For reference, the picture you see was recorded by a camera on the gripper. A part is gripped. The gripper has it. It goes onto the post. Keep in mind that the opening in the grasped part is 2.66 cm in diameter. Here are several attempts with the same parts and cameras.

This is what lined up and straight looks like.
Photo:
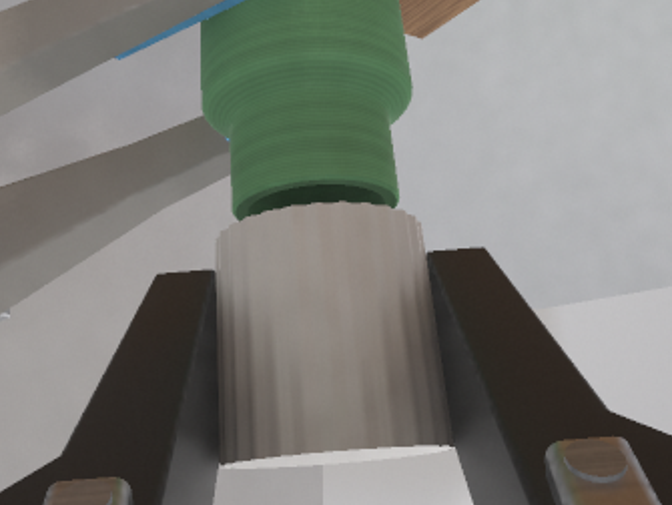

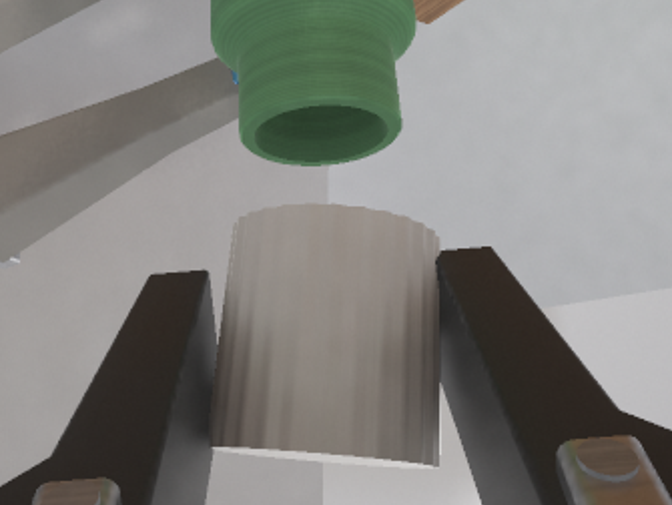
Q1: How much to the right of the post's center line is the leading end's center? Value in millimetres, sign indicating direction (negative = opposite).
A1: 1.0

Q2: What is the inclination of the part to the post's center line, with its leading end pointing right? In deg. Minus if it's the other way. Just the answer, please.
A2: 7.8
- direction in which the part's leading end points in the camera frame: [0.08, -0.89, 0.44]

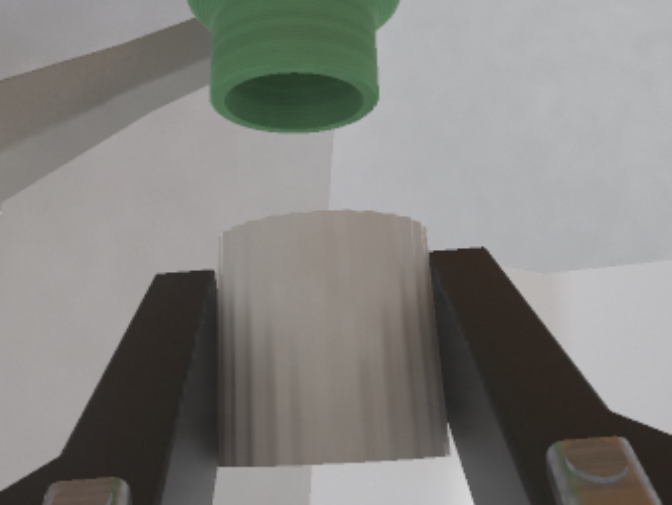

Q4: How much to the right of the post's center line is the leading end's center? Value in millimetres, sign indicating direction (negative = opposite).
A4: 3.8

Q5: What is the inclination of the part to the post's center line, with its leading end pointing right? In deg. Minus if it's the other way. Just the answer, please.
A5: -2.0
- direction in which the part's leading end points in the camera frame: [-0.04, -0.92, 0.40]

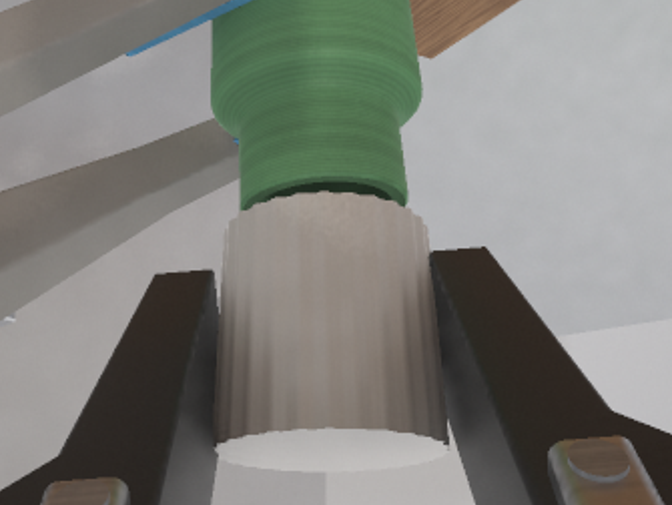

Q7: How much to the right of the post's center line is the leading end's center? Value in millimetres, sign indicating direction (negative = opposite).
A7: -0.1

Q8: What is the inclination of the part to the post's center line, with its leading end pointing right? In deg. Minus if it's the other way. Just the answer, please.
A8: 2.6
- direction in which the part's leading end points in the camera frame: [0.00, -0.83, 0.56]

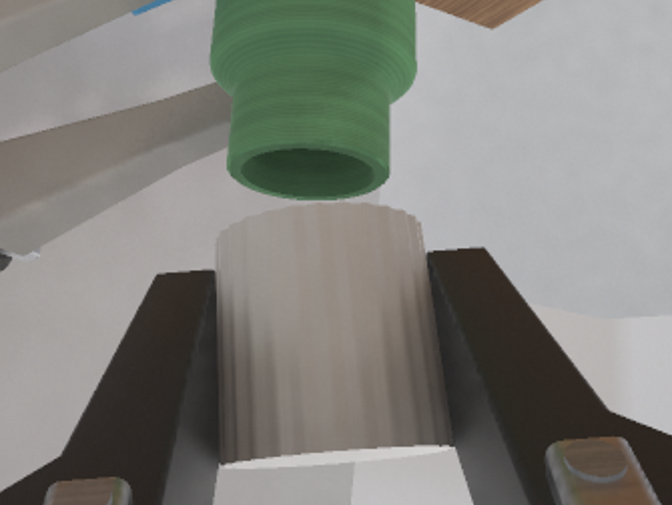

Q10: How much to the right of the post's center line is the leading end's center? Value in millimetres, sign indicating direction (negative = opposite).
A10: 2.0

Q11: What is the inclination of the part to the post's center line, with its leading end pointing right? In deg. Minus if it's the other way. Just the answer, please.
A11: -6.7
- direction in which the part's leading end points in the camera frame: [-0.07, -0.88, 0.46]

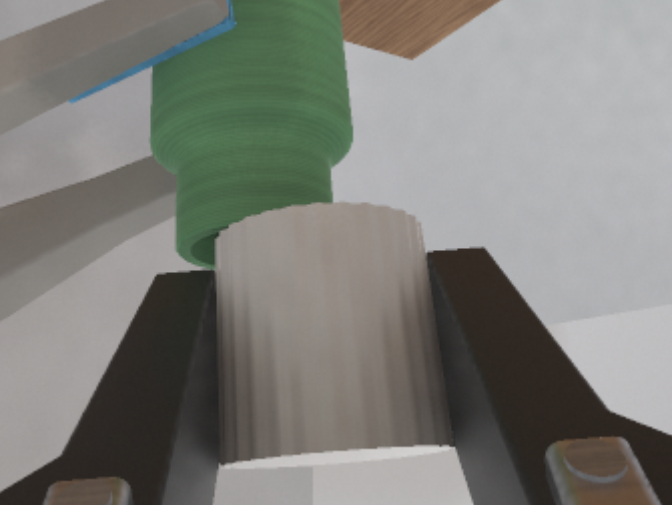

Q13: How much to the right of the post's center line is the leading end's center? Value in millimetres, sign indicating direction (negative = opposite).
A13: 9.5

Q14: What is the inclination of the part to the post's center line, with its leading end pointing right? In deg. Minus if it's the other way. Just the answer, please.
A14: -0.3
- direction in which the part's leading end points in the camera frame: [-0.07, -0.88, 0.46]

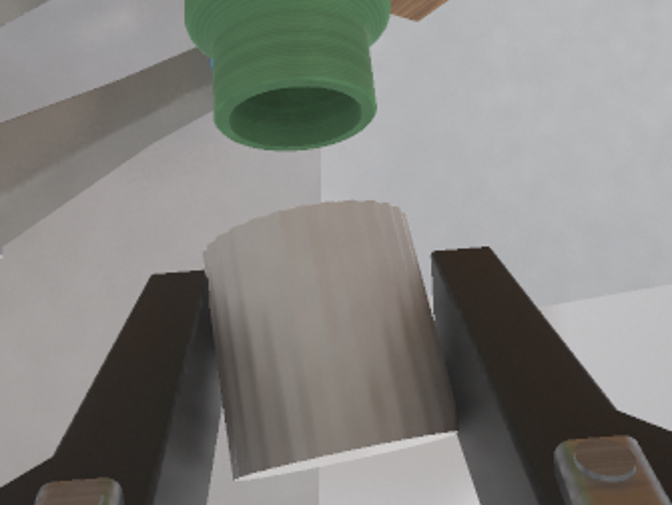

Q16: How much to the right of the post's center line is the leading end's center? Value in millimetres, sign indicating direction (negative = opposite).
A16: 0.1

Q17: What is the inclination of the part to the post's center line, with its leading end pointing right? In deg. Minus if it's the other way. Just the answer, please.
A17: -6.7
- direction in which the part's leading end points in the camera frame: [-0.19, -0.87, 0.45]

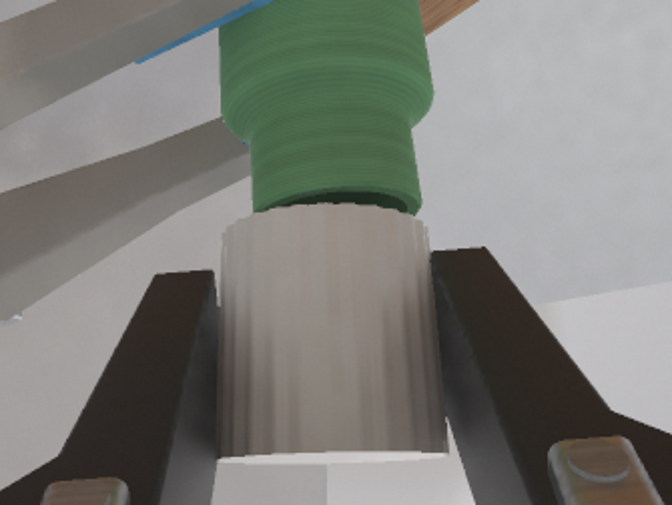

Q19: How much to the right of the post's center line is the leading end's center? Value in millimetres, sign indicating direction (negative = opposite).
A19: -2.2

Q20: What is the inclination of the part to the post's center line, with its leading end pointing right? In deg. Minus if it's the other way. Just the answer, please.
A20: 3.0
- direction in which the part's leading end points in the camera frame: [-0.02, -0.89, 0.46]
